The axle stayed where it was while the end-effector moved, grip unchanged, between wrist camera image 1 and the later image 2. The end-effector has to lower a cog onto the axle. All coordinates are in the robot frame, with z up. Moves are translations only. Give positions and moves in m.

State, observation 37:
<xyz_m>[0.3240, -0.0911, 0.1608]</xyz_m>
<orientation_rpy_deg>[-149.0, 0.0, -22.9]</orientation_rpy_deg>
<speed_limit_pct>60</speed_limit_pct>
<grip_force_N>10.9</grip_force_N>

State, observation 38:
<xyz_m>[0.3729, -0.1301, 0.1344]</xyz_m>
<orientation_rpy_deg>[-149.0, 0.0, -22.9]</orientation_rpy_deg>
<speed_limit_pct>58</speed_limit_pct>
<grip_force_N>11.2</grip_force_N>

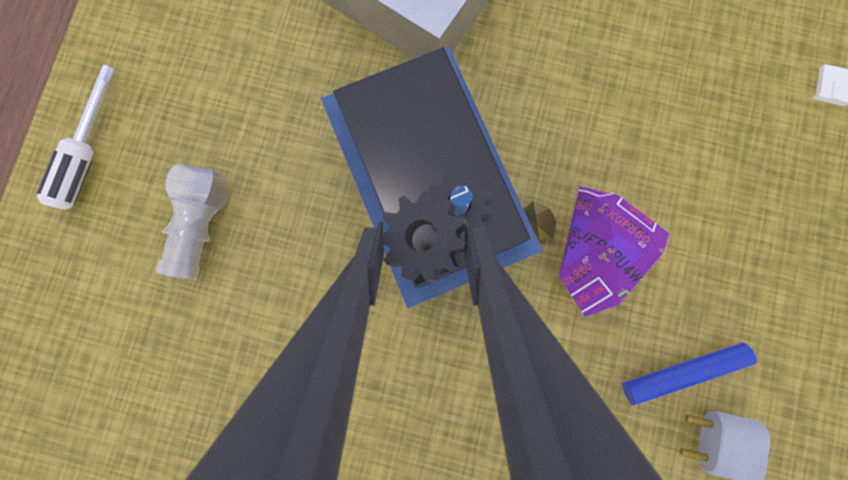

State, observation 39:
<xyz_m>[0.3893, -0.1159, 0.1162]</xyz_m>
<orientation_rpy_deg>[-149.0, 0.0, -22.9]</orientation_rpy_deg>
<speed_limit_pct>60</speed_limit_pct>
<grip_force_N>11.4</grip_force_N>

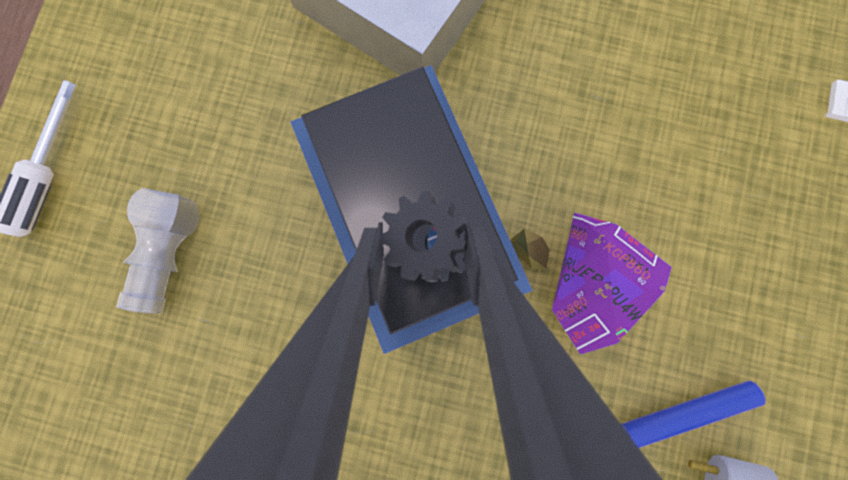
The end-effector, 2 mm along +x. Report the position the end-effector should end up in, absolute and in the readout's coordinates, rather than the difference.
[0.3913, -0.1159, 0.1162]

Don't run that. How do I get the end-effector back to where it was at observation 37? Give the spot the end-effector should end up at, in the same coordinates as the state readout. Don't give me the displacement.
[0.3240, -0.0911, 0.1608]
